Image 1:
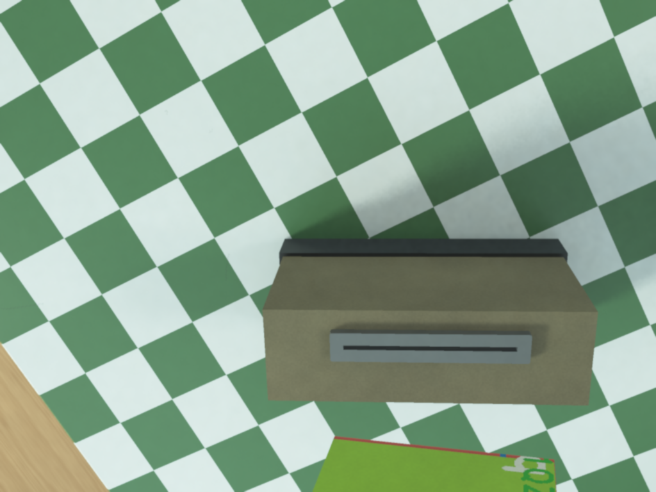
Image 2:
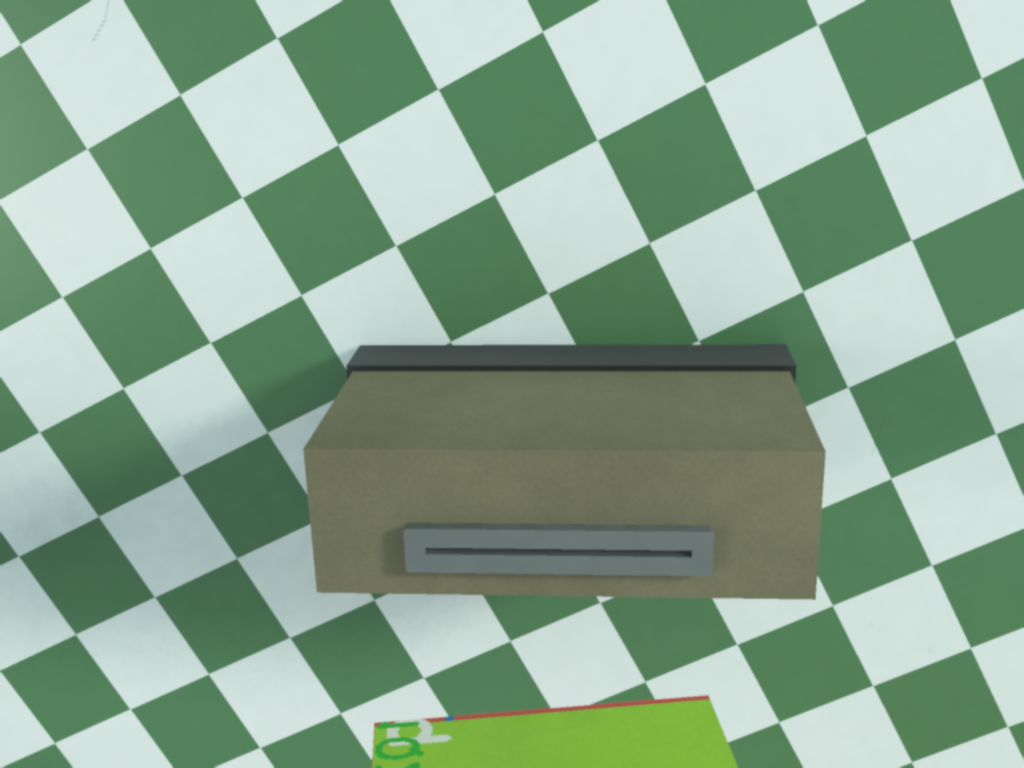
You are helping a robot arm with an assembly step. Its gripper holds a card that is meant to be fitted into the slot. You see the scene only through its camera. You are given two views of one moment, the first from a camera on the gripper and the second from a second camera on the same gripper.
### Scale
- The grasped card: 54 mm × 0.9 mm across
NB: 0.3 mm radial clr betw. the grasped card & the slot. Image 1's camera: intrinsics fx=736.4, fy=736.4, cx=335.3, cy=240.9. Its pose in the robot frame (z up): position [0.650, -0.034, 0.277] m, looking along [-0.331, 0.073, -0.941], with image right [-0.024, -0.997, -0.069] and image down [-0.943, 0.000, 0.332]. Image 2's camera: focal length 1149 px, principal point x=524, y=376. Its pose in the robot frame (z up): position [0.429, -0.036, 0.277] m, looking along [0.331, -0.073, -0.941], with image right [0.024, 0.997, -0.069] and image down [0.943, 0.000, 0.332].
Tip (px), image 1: x=440, y=448
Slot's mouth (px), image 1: x=429, y=348
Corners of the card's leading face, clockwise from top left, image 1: x=339, y=436, x=548, y=458, x=547, y=461, x=340, y=439
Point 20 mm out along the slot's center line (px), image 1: x=433, y=380
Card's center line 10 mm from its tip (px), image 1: x=436, y=473
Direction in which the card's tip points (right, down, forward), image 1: [0.23, -0.33, 0.92]
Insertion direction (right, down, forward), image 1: [0.07, -0.33, 0.94]
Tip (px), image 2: x=543, y=710
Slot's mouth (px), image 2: x=557, y=552
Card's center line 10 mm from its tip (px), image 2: x=549, y=749
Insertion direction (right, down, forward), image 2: [0.07, -0.33, 0.94]
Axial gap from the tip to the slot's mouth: 53.1 mm
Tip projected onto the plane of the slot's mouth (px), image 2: x=557, y=553
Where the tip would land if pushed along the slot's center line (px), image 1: x=429, y=348

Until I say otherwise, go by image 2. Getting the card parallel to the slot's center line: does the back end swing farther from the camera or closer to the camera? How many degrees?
Farther, 1°

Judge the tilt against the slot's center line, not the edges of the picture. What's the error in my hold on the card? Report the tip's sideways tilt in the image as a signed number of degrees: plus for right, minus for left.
-9°

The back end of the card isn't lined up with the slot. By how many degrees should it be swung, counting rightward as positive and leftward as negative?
-9°

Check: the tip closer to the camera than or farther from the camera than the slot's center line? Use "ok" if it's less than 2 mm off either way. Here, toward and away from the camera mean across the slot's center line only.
ok

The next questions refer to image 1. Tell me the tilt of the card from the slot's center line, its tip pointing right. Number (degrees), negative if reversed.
+9

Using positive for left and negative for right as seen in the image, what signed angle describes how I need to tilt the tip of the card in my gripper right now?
9°
